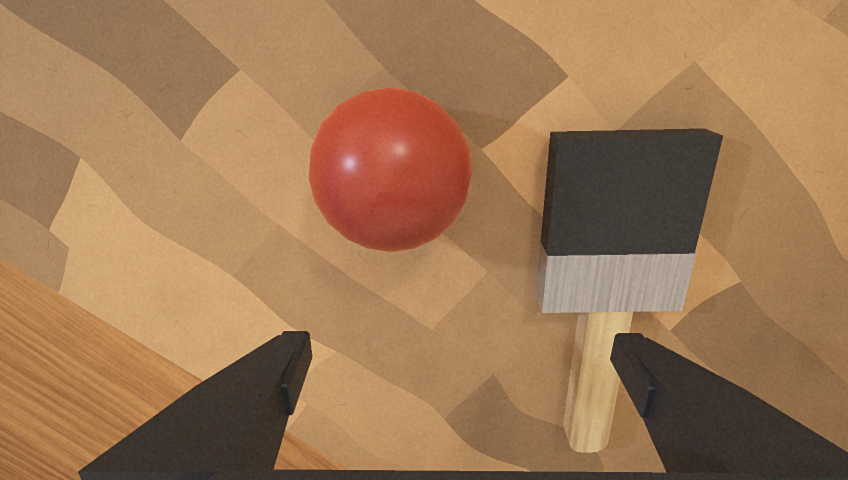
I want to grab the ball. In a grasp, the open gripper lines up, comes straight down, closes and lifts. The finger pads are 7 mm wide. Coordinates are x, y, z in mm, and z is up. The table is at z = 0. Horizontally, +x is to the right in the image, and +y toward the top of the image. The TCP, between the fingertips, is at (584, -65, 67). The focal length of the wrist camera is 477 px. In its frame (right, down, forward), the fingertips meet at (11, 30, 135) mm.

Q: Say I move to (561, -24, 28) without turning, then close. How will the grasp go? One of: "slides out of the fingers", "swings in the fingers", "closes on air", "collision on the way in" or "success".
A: success

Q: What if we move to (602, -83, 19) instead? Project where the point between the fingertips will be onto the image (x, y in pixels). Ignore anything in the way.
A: (498, 307)

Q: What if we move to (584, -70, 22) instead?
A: (453, 279)

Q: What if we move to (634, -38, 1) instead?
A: (583, 180)

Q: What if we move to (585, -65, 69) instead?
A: (467, 350)

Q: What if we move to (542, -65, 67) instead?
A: (314, 345)
